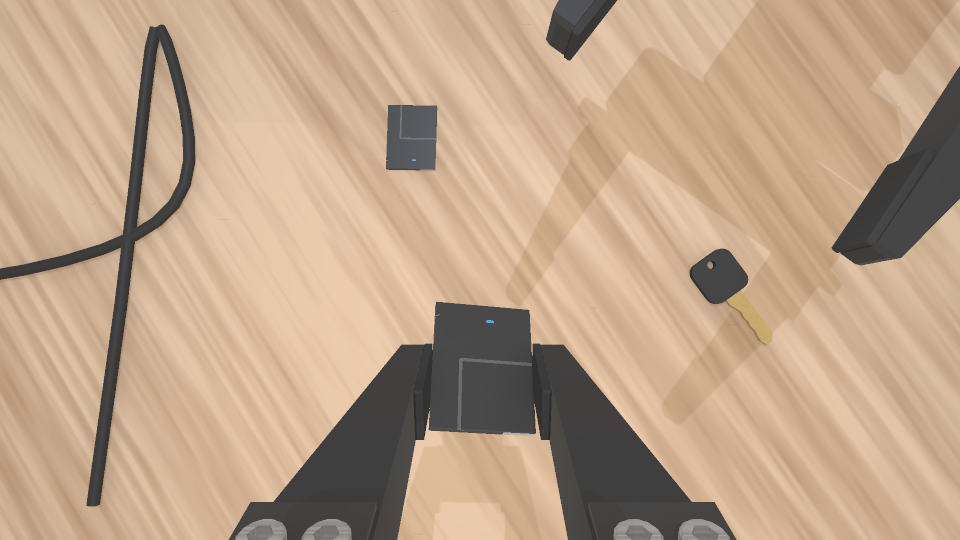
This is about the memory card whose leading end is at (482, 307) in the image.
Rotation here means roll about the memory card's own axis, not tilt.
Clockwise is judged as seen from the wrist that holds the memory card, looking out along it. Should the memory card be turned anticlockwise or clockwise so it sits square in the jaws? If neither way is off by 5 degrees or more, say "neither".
anticlockwise
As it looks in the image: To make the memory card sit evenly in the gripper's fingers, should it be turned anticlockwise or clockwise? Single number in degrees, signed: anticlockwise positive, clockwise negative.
10
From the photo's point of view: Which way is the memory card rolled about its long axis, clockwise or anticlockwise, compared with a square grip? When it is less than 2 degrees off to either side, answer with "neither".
clockwise
